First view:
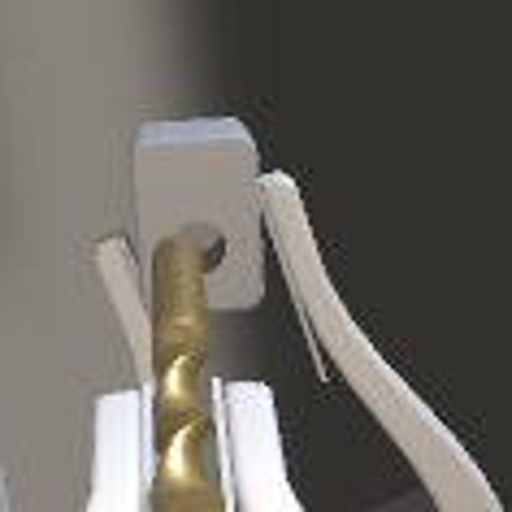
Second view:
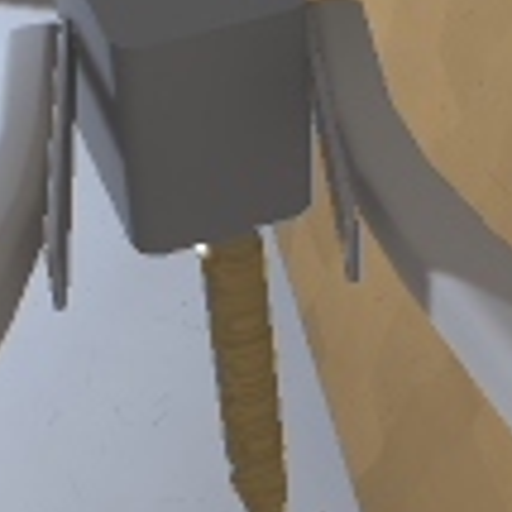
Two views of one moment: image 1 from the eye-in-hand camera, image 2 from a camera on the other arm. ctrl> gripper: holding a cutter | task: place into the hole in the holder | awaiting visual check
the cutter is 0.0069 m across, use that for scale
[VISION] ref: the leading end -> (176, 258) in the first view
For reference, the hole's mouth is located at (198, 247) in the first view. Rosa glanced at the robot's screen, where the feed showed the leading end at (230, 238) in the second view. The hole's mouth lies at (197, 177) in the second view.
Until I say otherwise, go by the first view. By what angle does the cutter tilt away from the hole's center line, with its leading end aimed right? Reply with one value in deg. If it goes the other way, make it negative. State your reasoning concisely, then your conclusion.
Leading end at (176, 258)
50 mm back along its center line: (184, 412)
If it were straight, that would be at (181, 353)
The difference has a component of 2.0 px right
At about 9.79 px/mm, that's 2.0 / 9.79 = 0.2 mm
Its rear end leans asin(0.2 / 50) = 0° that way
Final answer: 0

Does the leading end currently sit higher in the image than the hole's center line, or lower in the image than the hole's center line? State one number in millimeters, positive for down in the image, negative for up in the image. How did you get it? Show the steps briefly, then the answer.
Leading end at (176, 258), hole at (198, 247)
Gap along the axis ≈ 10.4 mm
Pushed straight in, it lands at (176, 245)
Its miss has a component of 2.9 px up in the image
Scale that way ≈ 6.84 px/mm
Offset = 2.9 / 6.84 = 0.4 mm
Final answer: -0.4

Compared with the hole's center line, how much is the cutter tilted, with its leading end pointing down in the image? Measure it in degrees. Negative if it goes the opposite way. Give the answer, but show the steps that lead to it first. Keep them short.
Leading end at (176, 258)
50 mm back along its center line: (184, 412)
If it were straight, that would be at (181, 353)
The difference has a component of 59.9 px down in the image
At about 9.41 px/mm, that's 59.9 / 9.41 = 6.4 mm
Its rear end leans asin(6.4 / 50) = 7° that way, so its leading end points up in the image
Final answer: -7

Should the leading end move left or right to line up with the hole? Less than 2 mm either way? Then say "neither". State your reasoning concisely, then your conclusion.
Leading end at (176, 258), hole at (198, 247)
Gap along the axis ≈ 10.4 mm
Pushed straight in, it lands at (176, 245)
Its miss has a component of 22.9 px left
Scale that way ≈ 6.84 px/mm
Offset = 22.9 / 6.84 = 3.3 mm
Final answer: right
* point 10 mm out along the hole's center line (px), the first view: (200, 261)
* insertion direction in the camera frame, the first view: [-0.03, -0.36, 0.93]
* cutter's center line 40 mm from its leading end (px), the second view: (260, 499)
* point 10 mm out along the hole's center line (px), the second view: (202, 248)
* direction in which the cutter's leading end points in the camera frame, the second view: [-0.10, -0.85, -0.51]
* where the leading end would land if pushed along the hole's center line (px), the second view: (225, 165)

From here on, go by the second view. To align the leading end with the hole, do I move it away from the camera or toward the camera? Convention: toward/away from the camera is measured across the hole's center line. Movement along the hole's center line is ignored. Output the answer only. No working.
toward
